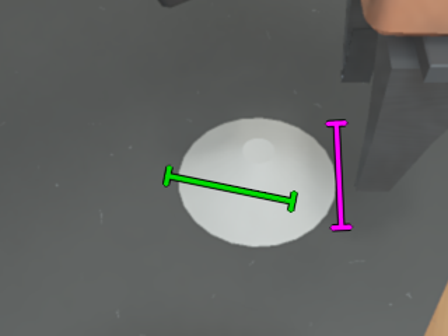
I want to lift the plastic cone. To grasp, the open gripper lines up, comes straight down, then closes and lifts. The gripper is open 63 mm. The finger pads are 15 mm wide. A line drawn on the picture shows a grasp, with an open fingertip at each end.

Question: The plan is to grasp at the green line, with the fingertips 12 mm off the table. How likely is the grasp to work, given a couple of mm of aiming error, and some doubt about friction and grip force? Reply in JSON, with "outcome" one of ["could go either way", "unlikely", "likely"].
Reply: {"outcome": "unlikely"}
